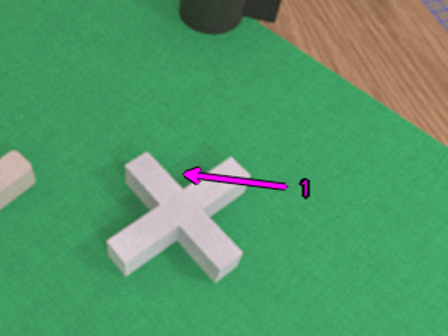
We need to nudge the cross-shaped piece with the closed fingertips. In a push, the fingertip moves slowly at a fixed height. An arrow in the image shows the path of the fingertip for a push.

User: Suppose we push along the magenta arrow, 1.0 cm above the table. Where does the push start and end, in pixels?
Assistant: From (284, 186) to (186, 174)

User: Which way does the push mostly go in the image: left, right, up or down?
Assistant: left

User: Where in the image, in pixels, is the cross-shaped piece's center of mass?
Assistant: (179, 215)

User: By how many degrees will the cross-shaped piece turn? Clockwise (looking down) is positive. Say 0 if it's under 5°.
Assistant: -36
